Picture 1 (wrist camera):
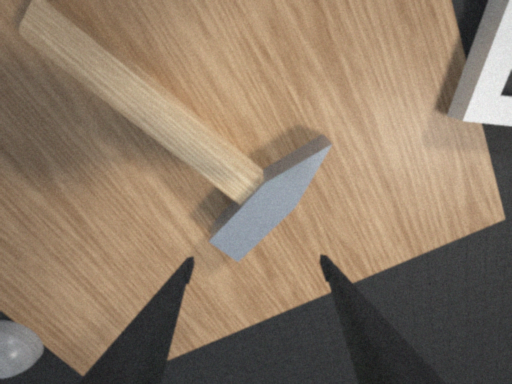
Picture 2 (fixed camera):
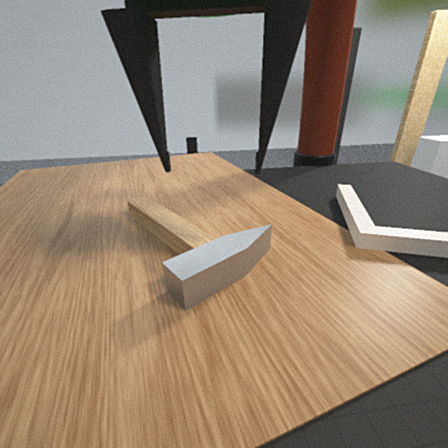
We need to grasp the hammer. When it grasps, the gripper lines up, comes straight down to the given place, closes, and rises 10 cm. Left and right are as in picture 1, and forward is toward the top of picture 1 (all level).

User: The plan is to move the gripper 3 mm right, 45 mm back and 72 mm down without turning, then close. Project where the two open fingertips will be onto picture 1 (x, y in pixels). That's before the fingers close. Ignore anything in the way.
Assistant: (220, 249) and (299, 248)

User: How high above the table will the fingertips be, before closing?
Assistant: 16 mm

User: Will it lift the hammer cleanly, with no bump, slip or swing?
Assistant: No.
